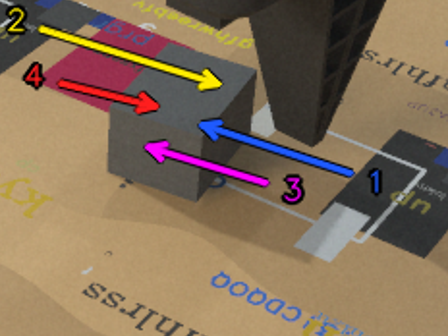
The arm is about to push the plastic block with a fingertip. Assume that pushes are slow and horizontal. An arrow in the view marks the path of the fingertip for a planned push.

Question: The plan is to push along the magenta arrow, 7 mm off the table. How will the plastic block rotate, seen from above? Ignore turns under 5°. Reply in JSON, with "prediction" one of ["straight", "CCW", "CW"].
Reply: {"prediction": "CW"}
